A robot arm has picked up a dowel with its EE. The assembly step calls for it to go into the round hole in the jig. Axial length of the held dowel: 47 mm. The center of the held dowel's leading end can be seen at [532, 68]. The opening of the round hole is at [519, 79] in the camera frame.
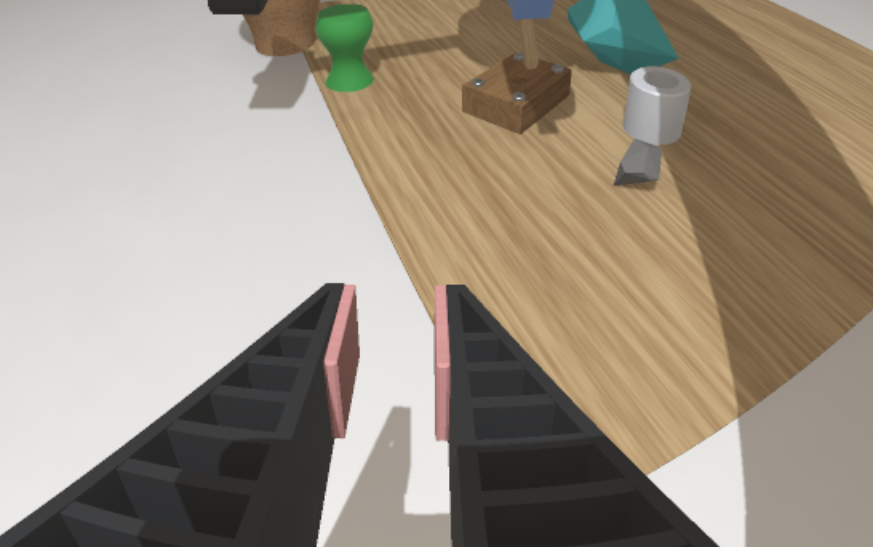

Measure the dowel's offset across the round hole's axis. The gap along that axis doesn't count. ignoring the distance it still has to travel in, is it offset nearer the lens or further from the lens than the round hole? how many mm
nearer the lens, 6.3 mm
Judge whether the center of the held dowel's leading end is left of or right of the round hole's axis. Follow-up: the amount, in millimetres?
Right, 5.8 mm
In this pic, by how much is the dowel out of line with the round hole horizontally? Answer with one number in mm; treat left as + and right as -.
-5.8 mm
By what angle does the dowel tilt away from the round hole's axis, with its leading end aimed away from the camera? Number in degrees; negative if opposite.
6.2
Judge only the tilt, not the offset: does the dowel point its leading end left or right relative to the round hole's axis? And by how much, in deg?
Right, 9.7 degrees
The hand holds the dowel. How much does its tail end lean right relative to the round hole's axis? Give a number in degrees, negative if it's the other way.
-9.7
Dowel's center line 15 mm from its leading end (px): [528, 41]
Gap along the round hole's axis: 9.5 mm
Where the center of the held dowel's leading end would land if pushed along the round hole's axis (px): [530, 85]
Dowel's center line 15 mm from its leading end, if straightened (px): [533, 39]
